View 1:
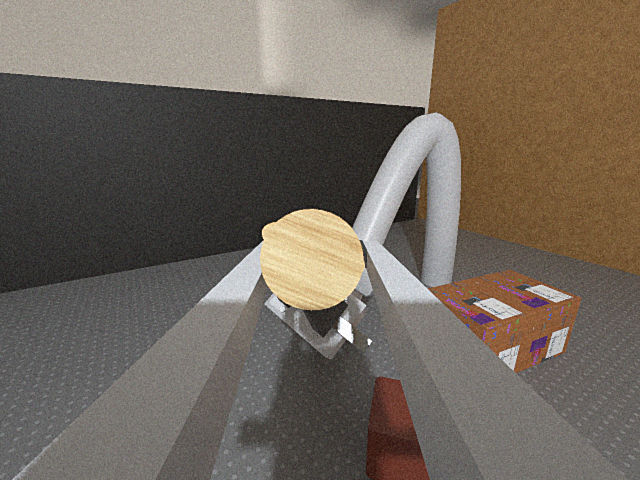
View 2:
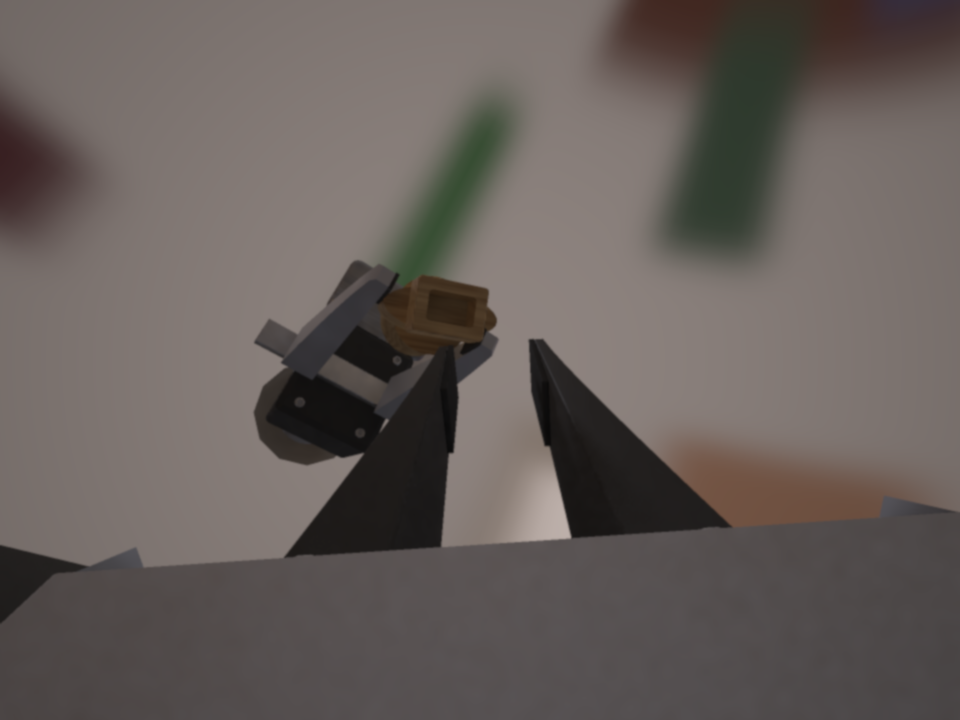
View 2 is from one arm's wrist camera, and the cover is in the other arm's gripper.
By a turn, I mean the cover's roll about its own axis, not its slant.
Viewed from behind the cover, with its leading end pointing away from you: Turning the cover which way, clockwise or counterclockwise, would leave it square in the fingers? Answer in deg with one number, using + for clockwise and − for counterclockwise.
-21

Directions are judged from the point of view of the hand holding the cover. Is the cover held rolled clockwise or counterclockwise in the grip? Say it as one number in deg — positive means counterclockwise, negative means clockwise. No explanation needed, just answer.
-21
